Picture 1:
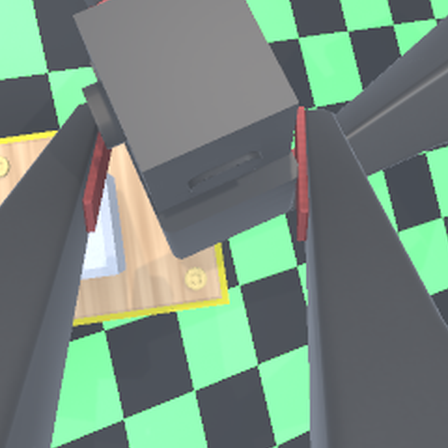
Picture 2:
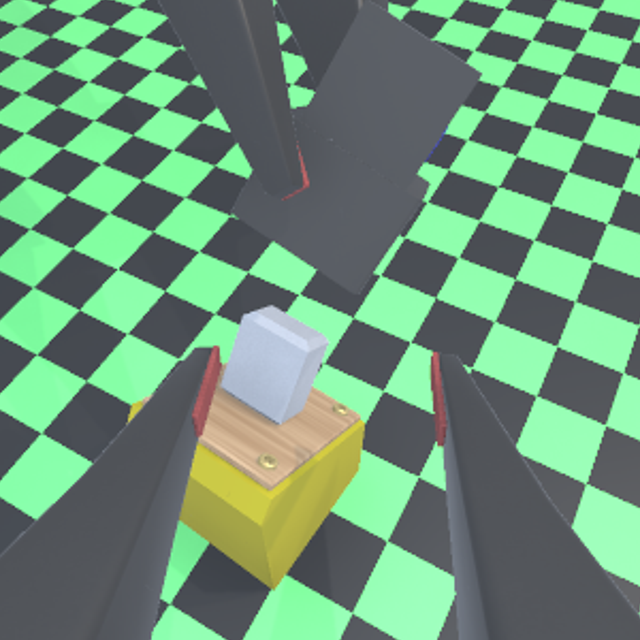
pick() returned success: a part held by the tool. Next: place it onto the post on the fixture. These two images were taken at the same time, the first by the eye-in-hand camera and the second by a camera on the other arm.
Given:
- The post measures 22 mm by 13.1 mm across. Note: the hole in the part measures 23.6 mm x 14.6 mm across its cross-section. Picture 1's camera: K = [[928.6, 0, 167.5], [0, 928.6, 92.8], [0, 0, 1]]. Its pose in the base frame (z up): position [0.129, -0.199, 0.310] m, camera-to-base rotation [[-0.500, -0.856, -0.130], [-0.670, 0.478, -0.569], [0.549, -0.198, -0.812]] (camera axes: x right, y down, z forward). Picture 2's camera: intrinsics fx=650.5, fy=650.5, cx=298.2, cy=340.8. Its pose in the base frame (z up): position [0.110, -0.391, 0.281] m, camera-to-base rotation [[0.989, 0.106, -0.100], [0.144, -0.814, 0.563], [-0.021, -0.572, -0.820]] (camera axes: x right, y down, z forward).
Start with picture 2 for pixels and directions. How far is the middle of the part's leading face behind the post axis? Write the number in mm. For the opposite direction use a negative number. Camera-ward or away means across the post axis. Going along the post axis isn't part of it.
-27.8

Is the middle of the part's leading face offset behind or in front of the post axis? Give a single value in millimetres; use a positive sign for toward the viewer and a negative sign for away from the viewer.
+27.8

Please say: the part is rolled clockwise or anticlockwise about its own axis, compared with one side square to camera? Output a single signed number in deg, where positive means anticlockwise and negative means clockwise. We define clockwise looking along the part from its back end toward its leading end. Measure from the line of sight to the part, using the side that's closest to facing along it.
-5.0

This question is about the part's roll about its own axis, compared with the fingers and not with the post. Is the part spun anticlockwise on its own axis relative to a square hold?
Yes

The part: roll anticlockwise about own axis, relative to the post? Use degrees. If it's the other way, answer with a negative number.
+16.1

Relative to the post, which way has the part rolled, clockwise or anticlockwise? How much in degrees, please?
Anticlockwise, 16.1°

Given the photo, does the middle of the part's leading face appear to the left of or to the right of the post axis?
Left

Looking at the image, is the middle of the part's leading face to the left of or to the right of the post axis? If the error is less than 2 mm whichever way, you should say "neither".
Left

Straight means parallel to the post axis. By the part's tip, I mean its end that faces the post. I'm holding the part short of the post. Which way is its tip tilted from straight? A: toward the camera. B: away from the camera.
B

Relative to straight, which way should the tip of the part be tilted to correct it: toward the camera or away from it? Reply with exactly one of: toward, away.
toward

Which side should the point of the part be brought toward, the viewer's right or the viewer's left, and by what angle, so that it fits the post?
The viewer's right, 11.3°

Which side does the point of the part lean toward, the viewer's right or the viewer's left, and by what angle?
The viewer's left, 11.3°
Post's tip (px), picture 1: x=80, y=226
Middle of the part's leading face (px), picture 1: x=198, y=155
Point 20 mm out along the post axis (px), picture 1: x=67, y=226
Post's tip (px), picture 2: x=288, y=322
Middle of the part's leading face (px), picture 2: x=306, y=241
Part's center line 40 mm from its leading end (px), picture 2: x=408, y=73
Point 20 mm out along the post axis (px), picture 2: x=312, y=257
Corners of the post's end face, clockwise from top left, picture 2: x=254, y=310, x=271, y=305, x=322, y=333, x=307, y=341
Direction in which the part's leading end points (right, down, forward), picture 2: [-0.49, 0.75, 0.45]
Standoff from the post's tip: 31.3 mm
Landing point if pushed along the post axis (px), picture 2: x=264, y=361
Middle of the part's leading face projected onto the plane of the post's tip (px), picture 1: x=197, y=166

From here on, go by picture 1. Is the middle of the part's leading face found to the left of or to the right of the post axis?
Right

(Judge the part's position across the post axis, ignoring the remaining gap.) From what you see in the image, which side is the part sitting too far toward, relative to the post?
The right
